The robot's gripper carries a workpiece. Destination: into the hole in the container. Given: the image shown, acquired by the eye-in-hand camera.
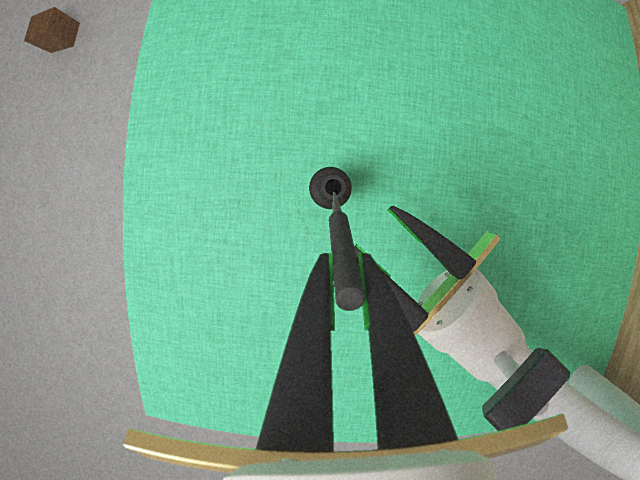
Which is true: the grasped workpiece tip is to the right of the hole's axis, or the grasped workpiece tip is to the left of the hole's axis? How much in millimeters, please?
0.1 mm right

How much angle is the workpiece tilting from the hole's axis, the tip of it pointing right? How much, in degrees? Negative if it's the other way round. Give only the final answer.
0

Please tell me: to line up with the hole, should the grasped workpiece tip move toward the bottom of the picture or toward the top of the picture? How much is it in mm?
4.0 mm up

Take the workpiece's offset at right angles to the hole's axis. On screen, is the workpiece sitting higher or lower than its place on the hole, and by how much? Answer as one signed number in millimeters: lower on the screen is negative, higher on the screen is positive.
-4.0 mm

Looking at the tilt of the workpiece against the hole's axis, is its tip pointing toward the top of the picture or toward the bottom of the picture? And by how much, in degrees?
18 deg up

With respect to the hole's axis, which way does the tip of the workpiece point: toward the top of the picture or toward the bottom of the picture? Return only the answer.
Up

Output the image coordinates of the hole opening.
x=333, y=187

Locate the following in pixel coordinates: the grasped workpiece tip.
x=334, y=193

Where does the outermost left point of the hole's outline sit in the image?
x=325, y=187

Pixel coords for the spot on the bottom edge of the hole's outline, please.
x=333, y=195

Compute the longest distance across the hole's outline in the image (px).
17

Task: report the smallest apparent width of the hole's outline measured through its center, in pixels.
16

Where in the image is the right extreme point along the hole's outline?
x=341, y=187

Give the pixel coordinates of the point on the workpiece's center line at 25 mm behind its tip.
x=336, y=206

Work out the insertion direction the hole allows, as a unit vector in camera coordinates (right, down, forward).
[0.00, -0.15, 0.99]

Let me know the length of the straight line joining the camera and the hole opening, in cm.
22.4 cm

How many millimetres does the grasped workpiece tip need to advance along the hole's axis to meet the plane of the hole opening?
Can't tell exactly when looking along the axis: probably 0 to 15 mm. A look from the side would settle it.

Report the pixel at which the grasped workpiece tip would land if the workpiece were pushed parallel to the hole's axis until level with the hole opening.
x=333, y=192

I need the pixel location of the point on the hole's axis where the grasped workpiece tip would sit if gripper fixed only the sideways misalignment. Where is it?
x=334, y=187

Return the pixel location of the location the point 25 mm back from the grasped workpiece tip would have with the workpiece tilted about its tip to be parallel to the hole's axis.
x=336, y=193
